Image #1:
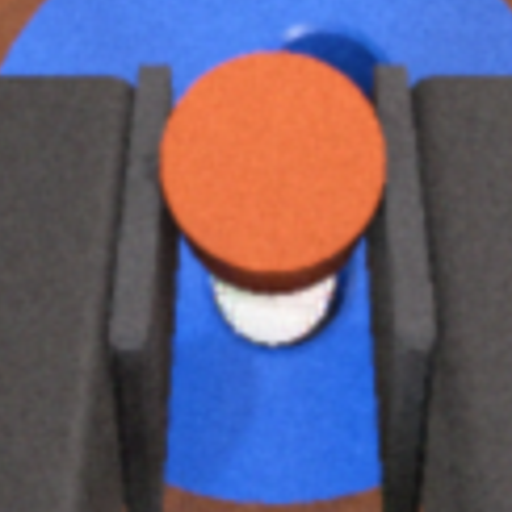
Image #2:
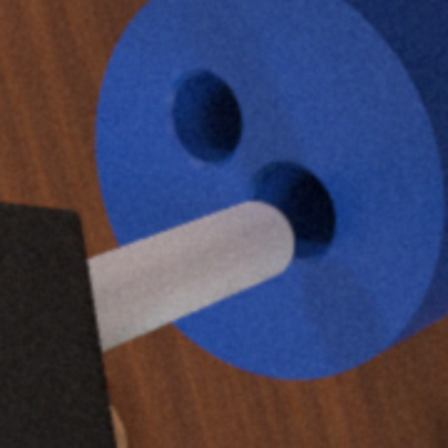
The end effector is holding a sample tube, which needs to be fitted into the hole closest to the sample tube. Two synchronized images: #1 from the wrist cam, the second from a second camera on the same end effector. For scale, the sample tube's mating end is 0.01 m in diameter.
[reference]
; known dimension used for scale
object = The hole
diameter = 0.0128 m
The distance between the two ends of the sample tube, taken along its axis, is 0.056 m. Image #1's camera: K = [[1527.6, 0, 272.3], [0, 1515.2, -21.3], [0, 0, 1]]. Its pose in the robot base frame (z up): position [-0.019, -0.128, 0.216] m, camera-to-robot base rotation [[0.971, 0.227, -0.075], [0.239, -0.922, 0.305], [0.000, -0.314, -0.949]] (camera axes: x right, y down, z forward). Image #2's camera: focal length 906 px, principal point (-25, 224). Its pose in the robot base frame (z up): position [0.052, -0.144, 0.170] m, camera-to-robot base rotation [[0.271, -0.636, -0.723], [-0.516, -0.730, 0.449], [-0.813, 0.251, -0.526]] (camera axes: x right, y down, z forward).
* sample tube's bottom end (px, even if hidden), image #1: (272, 286)
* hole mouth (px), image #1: (279, 277)
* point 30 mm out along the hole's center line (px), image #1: (280, 226)
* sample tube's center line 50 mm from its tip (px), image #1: (272, 181)
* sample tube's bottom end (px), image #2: (264, 237)
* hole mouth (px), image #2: (289, 213)
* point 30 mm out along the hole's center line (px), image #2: (124, 277)
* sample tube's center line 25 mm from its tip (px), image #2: (121, 294)
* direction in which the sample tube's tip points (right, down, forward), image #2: [0.81, -0.25, 0.53]
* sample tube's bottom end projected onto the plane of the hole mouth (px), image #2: (297, 224)
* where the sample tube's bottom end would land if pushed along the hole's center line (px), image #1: (272, 295)

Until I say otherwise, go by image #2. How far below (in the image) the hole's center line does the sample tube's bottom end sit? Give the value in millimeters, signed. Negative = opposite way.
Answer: 2

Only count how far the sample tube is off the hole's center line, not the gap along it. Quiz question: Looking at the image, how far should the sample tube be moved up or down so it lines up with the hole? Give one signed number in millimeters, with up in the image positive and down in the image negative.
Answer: +2 mm

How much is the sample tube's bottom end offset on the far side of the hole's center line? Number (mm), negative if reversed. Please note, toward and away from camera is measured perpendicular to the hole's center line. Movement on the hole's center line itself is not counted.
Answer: -1

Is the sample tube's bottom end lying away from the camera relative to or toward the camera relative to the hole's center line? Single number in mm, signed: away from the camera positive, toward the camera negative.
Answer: -1

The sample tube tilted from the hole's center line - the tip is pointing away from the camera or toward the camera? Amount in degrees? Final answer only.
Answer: 0°
